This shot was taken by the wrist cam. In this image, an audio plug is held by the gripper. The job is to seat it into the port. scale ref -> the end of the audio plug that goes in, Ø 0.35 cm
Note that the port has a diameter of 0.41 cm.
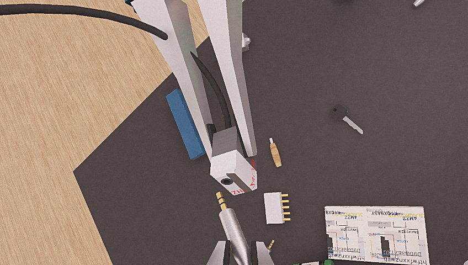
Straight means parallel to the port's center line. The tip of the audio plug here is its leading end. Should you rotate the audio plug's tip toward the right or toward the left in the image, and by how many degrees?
Toward the right, 21°

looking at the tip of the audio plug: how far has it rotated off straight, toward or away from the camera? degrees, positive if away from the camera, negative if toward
+5°

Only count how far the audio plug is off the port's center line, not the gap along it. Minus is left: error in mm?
-5 mm

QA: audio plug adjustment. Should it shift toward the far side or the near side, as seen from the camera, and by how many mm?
Near side, 4 mm

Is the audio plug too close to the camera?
No.
